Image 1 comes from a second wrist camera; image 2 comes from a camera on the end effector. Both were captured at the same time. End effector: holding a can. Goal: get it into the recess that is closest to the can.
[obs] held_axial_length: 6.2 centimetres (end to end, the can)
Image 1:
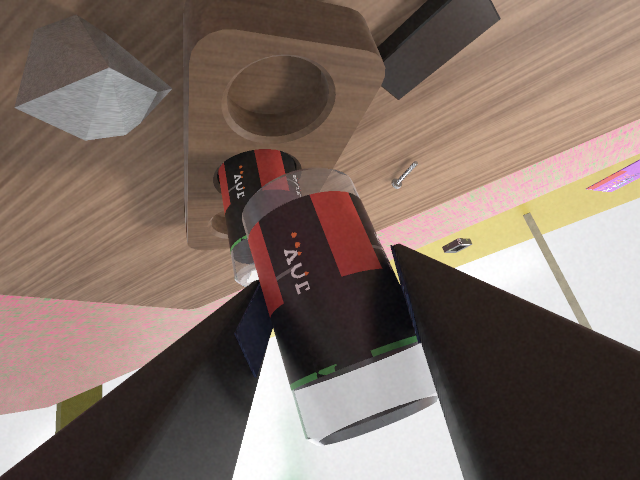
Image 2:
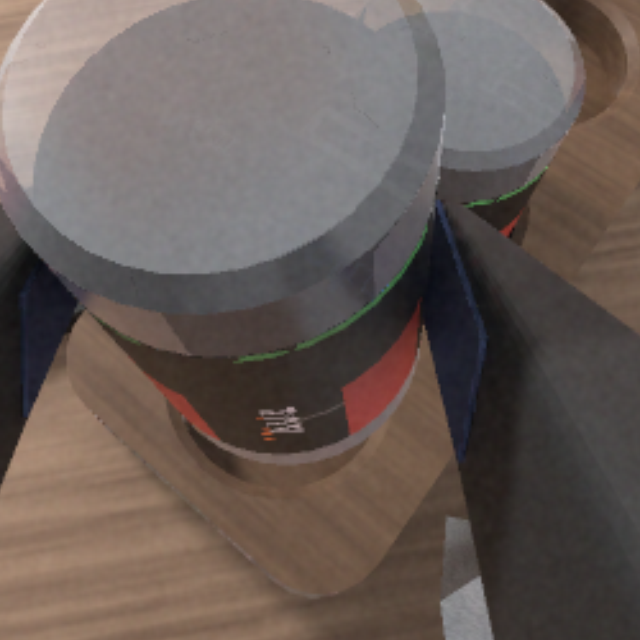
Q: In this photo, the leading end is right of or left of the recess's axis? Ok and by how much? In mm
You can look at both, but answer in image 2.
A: 1 mm right
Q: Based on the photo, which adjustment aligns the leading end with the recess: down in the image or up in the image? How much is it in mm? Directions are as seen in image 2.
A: 4 mm up
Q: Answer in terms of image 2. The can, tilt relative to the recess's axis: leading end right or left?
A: right
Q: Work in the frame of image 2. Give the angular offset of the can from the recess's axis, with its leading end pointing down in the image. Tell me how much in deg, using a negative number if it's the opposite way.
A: 1
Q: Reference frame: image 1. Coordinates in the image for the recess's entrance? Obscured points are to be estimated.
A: (280, 105)
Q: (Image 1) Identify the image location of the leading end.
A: (297, 201)
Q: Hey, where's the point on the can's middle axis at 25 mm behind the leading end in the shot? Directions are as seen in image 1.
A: (325, 275)
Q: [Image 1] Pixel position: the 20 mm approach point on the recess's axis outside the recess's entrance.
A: (291, 150)
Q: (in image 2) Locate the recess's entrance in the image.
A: (279, 374)
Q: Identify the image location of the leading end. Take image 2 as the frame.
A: (287, 329)
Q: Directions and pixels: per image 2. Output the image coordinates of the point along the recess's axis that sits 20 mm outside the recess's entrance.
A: (278, 343)
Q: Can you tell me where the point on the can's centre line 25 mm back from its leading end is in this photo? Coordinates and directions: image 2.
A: (264, 260)
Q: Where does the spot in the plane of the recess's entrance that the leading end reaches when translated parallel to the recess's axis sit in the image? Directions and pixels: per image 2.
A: (286, 397)
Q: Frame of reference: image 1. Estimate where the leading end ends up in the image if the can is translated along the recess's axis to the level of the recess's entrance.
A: (272, 99)
